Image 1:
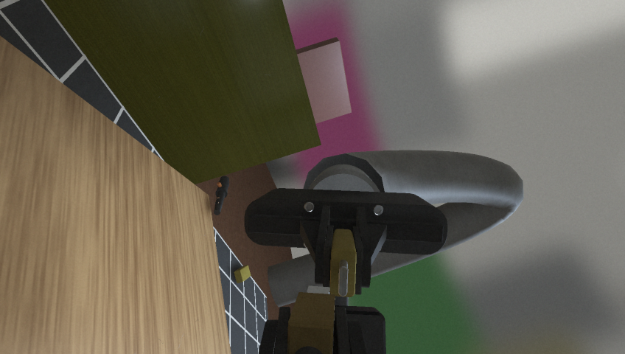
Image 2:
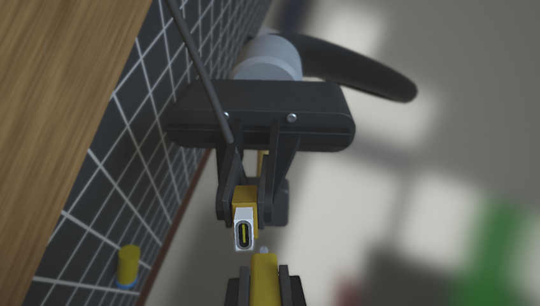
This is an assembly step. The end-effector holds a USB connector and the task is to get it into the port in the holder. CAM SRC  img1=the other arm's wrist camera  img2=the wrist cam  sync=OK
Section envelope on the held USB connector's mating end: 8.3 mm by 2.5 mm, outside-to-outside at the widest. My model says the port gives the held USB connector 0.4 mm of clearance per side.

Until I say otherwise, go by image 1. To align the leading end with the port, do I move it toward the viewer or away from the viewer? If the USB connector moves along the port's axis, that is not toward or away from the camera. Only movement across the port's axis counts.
away

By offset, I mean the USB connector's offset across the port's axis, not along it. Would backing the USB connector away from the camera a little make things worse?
No

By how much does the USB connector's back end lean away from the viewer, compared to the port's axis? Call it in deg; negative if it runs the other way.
0

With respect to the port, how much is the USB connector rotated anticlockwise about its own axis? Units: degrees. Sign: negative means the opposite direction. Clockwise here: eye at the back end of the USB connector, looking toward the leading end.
0
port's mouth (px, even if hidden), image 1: (318, 307)
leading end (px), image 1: (343, 281)
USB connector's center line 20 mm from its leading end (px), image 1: (342, 260)
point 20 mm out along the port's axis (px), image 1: (322, 281)
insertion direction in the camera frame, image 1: [-0.09, 0.01, -1.00]
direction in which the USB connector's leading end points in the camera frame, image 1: [-0.09, 0.01, -1.00]
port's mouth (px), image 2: (243, 235)
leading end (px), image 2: (264, 257)
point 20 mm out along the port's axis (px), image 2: (239, 281)
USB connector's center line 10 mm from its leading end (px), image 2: (264, 280)
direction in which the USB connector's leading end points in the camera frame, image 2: [-0.04, -0.29, 0.96]
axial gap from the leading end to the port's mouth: 3 mm
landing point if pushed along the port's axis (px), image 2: (263, 251)
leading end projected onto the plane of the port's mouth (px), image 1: (343, 285)

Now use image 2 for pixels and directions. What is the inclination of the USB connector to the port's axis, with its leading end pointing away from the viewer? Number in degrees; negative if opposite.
0

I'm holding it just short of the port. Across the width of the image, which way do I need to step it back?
To the left.

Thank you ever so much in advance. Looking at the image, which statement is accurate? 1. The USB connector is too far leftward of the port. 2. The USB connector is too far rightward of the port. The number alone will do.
2
